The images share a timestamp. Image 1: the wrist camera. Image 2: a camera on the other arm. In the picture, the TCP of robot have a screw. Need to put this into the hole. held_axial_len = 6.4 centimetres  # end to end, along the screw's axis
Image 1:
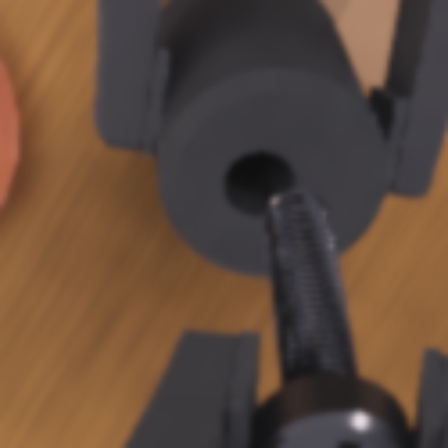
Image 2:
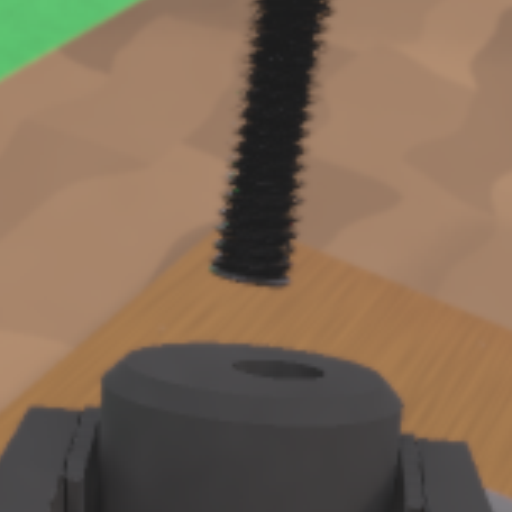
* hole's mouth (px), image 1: (260, 184)
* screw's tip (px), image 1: (297, 218)
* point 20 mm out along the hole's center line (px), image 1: (276, 251)
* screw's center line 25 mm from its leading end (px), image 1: (309, 305)
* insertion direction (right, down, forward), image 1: [-0.22, -0.62, 0.75]
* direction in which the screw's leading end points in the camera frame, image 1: [-0.15, -0.60, 0.79]
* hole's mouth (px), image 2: (278, 369)
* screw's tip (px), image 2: (249, 278)
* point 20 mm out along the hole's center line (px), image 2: (293, 197)
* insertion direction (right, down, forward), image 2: [-0.10, 0.95, 0.30]
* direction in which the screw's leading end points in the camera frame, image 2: [-0.17, 0.93, 0.32]
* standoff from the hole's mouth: 10 mm
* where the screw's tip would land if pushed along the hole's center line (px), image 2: (243, 367)
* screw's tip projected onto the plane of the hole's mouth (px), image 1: (288, 184)
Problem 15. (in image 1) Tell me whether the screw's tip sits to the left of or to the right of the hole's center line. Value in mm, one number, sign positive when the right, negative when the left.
4
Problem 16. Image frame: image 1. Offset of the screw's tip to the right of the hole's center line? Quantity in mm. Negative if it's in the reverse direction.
4
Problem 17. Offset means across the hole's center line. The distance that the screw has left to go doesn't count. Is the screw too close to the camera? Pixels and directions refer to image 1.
No.
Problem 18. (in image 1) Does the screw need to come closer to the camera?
Yes.
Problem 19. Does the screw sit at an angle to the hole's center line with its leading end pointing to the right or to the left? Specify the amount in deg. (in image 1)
right, 4°
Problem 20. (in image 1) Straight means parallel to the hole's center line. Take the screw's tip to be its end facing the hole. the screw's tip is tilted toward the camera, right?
no
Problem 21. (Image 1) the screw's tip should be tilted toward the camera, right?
yes
